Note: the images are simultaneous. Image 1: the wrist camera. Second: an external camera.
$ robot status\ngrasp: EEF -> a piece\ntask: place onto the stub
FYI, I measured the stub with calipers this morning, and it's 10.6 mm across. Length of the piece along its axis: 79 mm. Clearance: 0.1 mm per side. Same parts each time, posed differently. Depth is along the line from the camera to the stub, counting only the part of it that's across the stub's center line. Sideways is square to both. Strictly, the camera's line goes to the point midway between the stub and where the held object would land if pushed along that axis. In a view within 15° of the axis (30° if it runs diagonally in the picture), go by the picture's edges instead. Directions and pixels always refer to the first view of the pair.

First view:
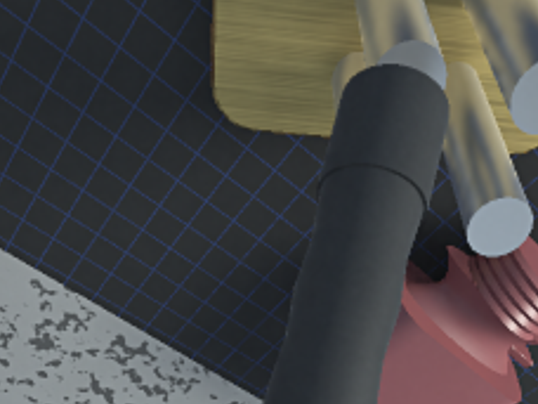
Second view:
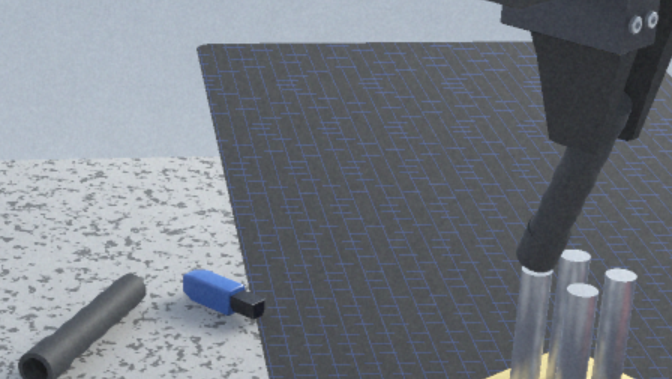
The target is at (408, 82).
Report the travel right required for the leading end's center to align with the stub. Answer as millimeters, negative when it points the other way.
2.5
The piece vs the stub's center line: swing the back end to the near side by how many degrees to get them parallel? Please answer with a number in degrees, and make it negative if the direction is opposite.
19
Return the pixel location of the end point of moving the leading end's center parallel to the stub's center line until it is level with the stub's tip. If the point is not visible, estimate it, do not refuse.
(390, 88)

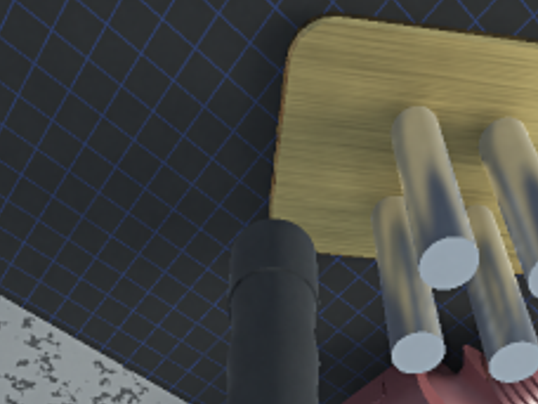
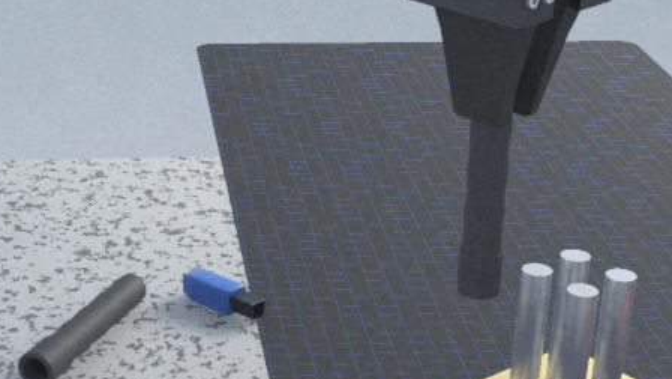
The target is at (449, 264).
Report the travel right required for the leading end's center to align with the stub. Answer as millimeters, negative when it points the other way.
30.2
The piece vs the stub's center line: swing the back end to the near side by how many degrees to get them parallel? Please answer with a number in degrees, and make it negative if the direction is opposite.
-1
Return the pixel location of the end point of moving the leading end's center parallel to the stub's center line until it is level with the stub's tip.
(273, 253)

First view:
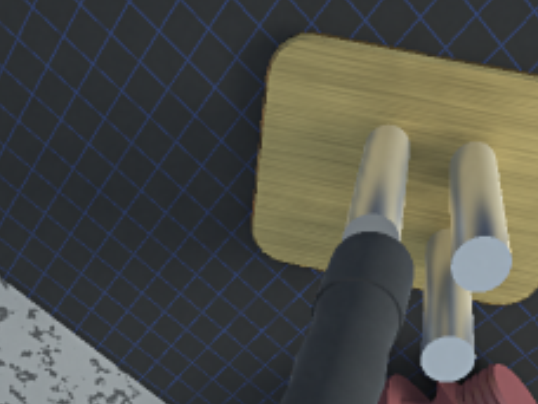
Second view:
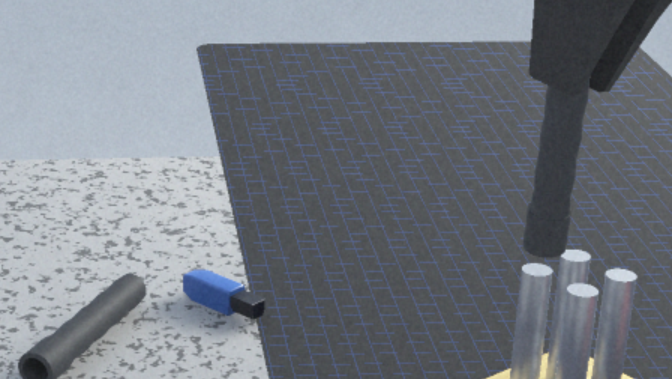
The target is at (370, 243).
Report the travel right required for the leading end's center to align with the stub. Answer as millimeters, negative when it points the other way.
-0.9
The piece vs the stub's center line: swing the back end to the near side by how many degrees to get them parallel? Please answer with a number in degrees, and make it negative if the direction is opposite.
5
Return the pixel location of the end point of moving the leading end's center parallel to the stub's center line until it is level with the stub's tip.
(374, 249)

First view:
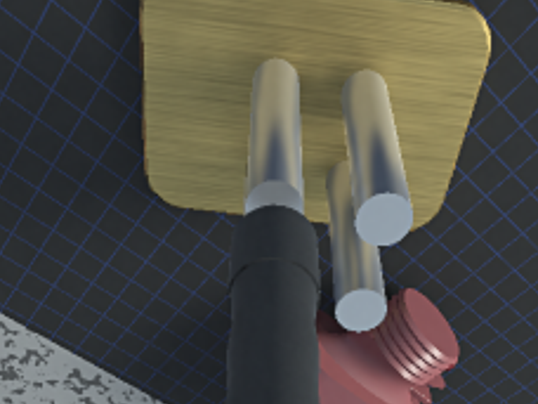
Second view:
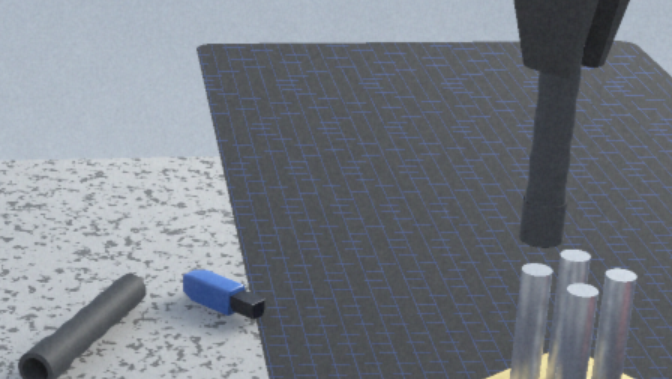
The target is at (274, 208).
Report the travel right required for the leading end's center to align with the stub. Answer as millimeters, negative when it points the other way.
0.0
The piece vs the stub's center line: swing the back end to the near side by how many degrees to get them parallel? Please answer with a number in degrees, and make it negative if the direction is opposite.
0
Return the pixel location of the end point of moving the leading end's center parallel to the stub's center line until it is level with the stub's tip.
(274, 208)

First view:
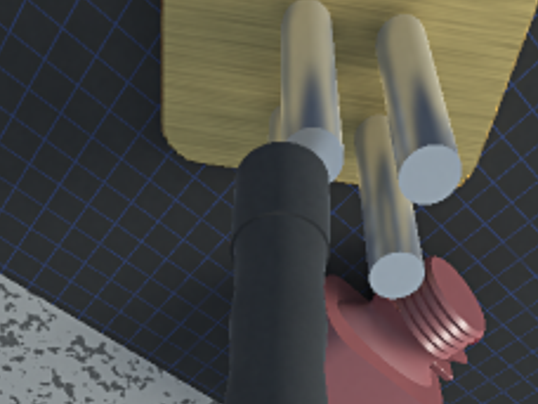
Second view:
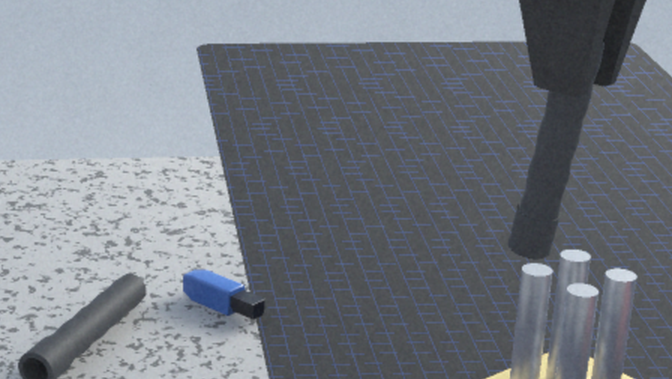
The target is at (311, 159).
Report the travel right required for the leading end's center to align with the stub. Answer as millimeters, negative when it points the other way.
4.9
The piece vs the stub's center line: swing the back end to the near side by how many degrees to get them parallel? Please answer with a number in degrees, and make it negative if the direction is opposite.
9
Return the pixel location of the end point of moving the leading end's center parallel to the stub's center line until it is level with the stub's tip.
(282, 151)
